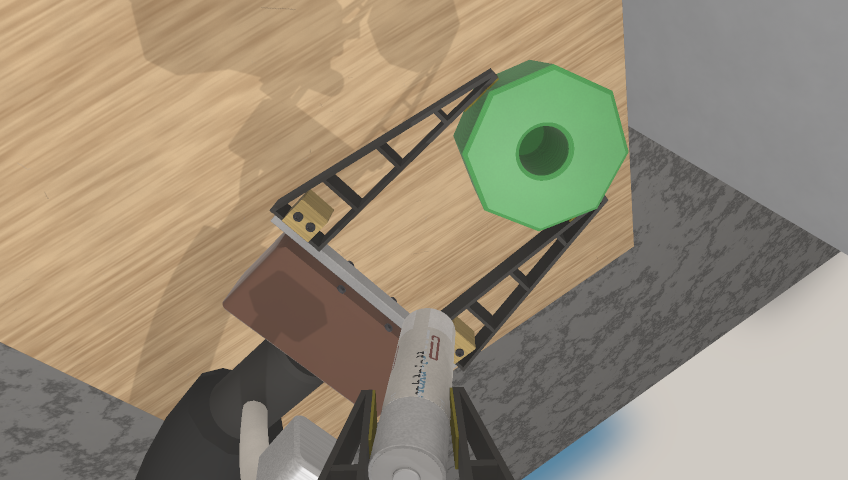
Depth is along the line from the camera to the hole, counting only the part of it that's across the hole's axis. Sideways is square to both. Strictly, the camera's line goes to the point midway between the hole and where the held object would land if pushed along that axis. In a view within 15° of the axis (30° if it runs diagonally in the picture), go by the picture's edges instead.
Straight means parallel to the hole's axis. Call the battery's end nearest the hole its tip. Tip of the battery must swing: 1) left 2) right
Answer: 1

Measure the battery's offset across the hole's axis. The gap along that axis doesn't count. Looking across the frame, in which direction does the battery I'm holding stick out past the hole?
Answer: To the left.

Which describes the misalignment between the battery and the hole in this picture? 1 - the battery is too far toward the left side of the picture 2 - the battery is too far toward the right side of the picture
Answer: 1

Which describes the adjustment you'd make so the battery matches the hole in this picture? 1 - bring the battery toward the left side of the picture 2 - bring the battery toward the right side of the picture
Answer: 2

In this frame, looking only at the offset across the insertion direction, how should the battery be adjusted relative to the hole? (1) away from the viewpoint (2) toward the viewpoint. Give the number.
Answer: 2

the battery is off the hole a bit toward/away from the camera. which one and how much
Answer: away, 31 mm

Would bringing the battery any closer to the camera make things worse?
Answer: No
